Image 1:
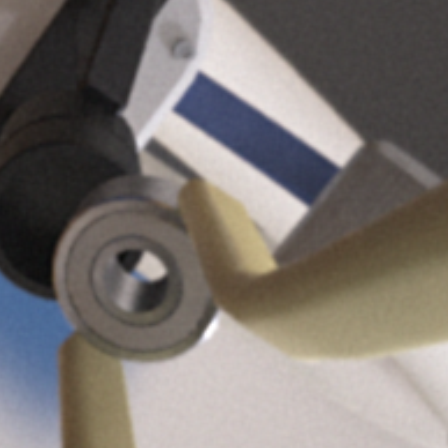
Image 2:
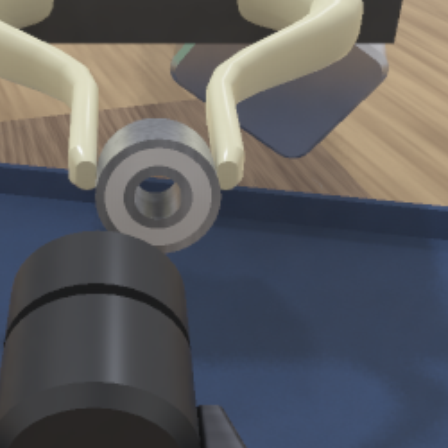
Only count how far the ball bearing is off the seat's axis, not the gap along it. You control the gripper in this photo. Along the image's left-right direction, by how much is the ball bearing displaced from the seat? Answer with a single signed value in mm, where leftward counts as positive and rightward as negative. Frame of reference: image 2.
-7.7 mm

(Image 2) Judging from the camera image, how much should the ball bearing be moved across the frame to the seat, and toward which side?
7.7 mm toward the left

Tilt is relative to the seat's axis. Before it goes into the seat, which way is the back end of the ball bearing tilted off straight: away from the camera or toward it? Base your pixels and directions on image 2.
The back end is tilted 12° away from the camera.

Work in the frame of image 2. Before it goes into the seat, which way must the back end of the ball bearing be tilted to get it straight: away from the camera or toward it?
The back end must be tilted 12° toward the camera.

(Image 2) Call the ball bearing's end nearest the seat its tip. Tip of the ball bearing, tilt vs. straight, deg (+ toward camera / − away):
12°

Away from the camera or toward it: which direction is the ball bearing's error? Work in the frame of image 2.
Toward the camera.
